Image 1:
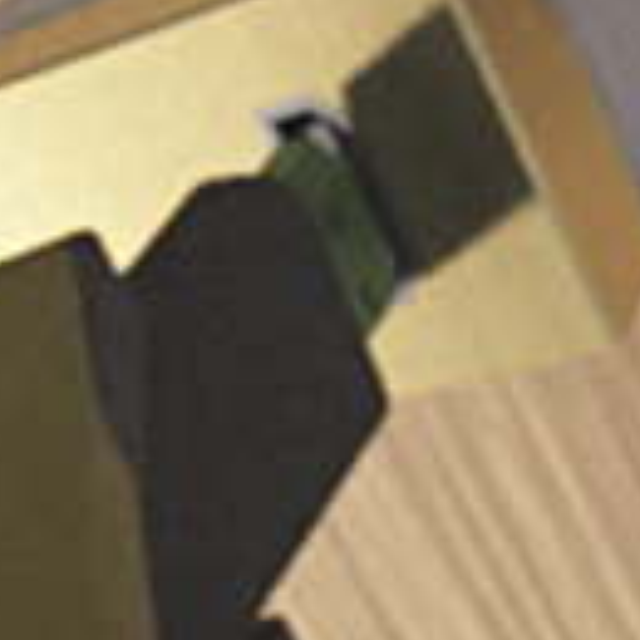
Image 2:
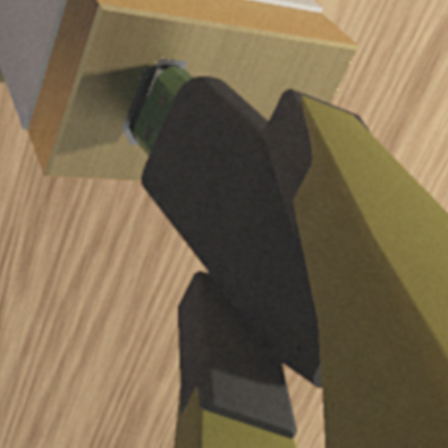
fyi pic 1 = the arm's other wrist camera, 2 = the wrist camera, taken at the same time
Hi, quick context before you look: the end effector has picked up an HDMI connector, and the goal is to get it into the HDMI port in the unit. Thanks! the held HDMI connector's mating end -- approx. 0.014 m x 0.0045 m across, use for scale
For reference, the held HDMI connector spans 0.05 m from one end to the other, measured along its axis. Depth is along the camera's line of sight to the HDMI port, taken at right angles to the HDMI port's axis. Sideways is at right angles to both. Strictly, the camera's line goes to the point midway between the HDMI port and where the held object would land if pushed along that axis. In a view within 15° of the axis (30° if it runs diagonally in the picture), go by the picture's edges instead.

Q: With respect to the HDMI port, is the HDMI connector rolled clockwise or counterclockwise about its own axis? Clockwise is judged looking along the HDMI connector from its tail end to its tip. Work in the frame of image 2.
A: Clockwise

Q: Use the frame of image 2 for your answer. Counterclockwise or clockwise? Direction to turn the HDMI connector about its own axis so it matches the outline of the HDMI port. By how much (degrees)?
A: Counterclockwise, 6°

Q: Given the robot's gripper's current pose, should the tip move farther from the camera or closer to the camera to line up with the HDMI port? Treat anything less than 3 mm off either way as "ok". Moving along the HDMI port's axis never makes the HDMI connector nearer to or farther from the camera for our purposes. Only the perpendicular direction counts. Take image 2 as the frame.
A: ok

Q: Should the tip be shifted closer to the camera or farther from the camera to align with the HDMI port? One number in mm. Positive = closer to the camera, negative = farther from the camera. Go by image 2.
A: -1

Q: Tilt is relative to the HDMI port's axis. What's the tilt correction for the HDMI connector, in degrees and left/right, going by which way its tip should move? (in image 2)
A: 7° right

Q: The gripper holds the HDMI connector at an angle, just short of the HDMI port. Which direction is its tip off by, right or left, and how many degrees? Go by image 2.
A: Left, 7 degrees

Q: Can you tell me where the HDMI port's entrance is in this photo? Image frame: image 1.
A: (346, 203)

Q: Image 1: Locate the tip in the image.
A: (347, 226)

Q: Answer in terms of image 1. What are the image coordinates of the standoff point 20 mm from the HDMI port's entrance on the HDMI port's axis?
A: (236, 351)

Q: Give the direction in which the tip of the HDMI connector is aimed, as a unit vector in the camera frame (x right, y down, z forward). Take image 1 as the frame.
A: [0.44, -0.57, 0.69]

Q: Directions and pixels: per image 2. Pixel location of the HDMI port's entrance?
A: (151, 102)

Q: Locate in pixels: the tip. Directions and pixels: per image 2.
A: (155, 104)

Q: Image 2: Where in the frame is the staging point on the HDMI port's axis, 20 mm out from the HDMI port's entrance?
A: (199, 180)

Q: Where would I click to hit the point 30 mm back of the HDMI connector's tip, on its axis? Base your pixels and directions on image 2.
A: (261, 219)

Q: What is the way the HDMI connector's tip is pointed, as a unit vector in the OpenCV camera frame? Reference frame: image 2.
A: [-0.45, -0.46, 0.77]

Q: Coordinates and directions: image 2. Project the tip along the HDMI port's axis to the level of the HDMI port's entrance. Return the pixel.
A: (151, 98)

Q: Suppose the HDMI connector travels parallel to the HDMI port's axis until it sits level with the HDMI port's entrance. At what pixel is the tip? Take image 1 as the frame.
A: (356, 213)

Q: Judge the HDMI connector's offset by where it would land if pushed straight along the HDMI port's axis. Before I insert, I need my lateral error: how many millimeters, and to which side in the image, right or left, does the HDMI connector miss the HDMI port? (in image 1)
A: 1 mm, right

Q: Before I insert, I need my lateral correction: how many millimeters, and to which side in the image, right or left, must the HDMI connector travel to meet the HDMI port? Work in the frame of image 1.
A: 1 mm, left
